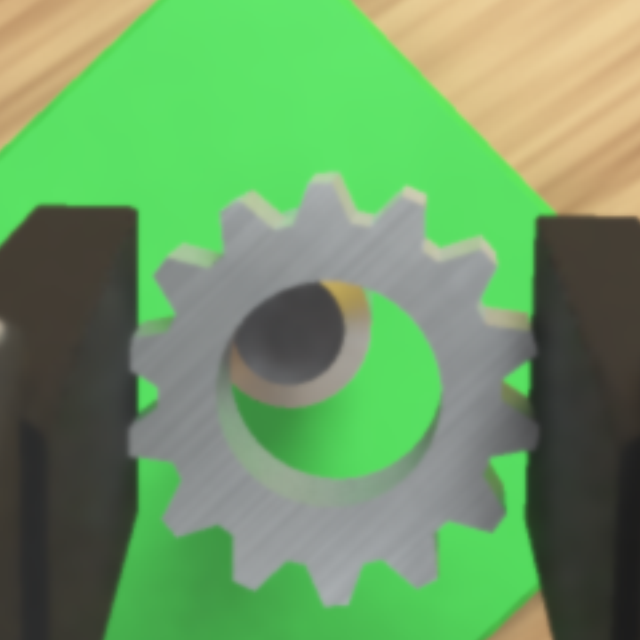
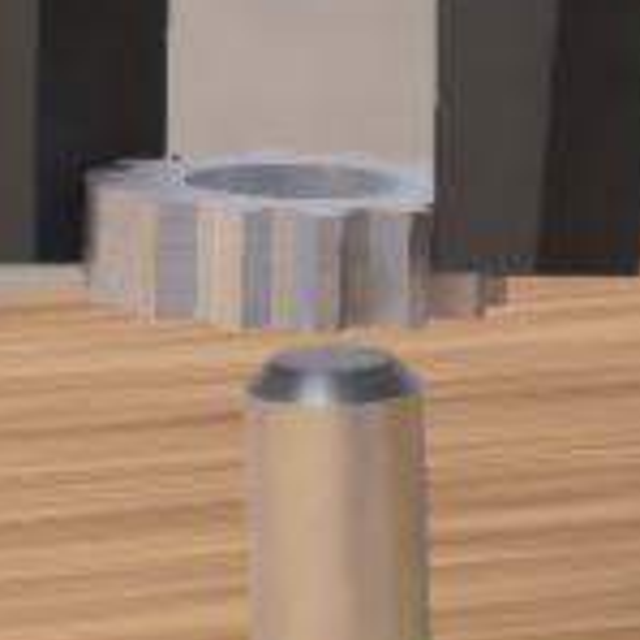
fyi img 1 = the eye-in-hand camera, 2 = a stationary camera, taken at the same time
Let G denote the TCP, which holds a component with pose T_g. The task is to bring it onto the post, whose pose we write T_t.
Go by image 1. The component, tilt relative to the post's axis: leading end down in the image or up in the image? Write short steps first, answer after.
Leading end at [335, 372]
10 mm back along its center line: [325, 400]
If it were straight, that would be at [332, 394]
The difference has a component of 5.8 px down in the image
At about 14.71 px/mm, that's 5.8 / 14.71 = 0.4 mm
Its rear end leans asin(0.4 / 10) = 2° that way, so its leading end points up in the image
So: up

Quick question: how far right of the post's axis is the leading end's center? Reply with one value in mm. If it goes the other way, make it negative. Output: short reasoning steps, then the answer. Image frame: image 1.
Leading end at [335, 372], post at [288, 328]
Gap along the axis ≈ 3.7 mm
Pushed straight on, it lands at [336, 364]
Its miss has a component of 48.2 px right
Scale that way ≈ 13.18 px/mm
Offset = 48.2 / 13.18 = 3.7 mm
So: 3.7

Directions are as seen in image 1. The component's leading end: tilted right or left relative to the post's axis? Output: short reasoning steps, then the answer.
Leading end at [335, 372]
10 mm back along its center line: [325, 400]
If it were straight, that would be at [332, 394]
The difference has a component of 6.7 px left
At about 14.62 px/mm, that's 6.7 / 14.62 = 0.5 mm
Its rear end leans asin(0.5 / 10) = 3° that way, so its leading end points right
So: right

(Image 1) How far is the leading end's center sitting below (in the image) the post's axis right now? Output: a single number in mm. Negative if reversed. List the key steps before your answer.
Leading end at [335, 372], post at [288, 328]
Gap along the axis ≈ 3.7 mm
Pushed straight on, it lands at [336, 364]
Its miss has a component of 35.5 px down in the image
Scale that way ≈ 13.26 px/mm
Offset = 35.5 / 13.26 = 2.7 mm
So: 2.7

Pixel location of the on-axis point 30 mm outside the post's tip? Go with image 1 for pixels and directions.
[265, 393]

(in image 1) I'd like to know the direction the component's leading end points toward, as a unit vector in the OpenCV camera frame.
[0.09, -0.01, 1.00]

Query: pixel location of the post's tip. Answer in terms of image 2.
[332, 357]

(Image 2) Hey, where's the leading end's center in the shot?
[294, 295]

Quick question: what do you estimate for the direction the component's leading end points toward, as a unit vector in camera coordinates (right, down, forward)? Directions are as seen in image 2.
[-0.02, 0.99, 0.15]

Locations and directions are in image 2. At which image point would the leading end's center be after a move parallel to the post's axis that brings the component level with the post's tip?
[295, 347]
